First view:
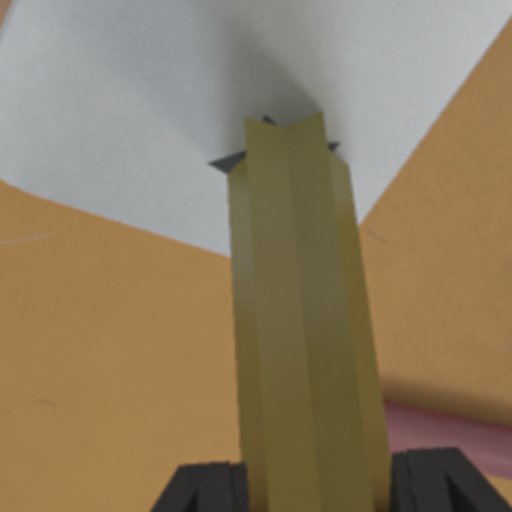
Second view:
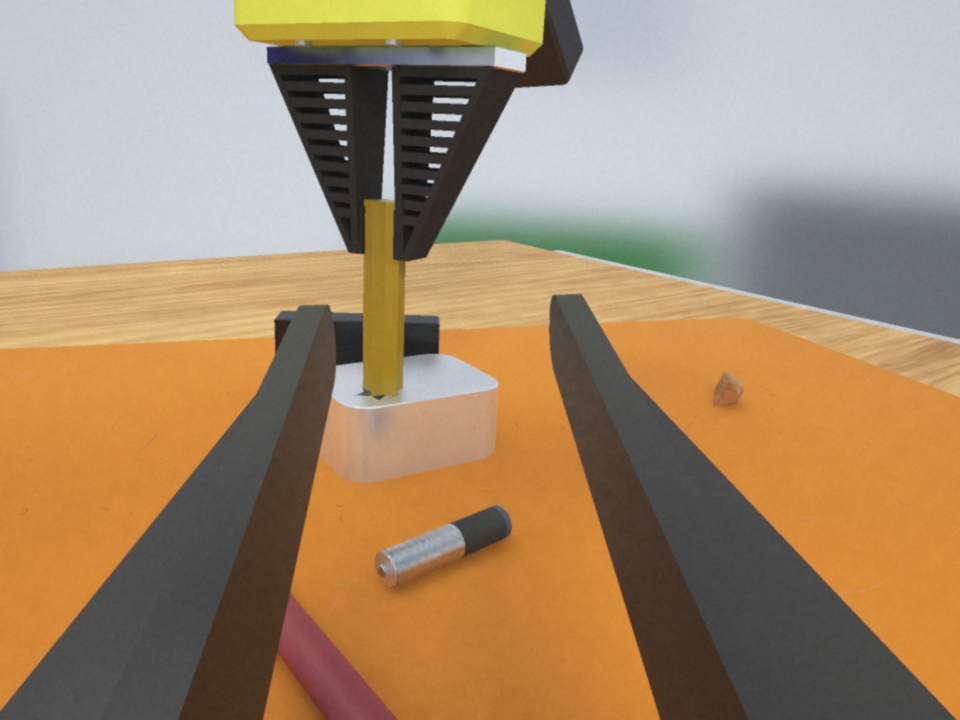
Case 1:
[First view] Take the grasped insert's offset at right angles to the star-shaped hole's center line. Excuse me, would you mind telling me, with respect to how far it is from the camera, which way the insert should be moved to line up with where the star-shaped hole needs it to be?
Farther from the camera
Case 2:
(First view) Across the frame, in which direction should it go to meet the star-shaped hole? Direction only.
left
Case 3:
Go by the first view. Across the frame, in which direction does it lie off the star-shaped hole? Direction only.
right
